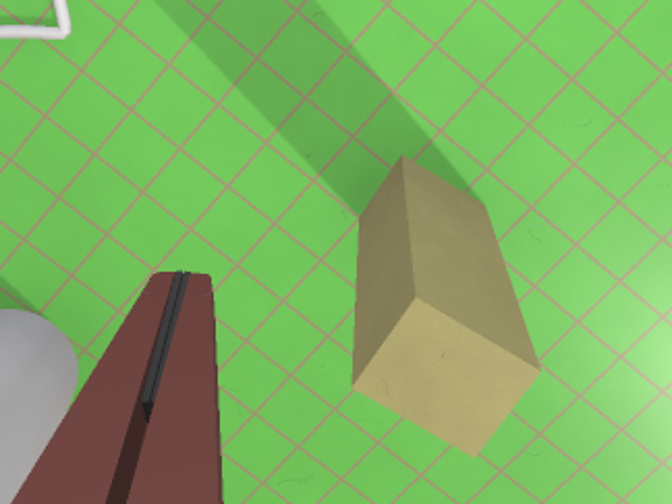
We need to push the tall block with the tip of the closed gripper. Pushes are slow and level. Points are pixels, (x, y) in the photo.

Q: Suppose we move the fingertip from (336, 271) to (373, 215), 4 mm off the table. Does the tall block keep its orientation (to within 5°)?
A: No.
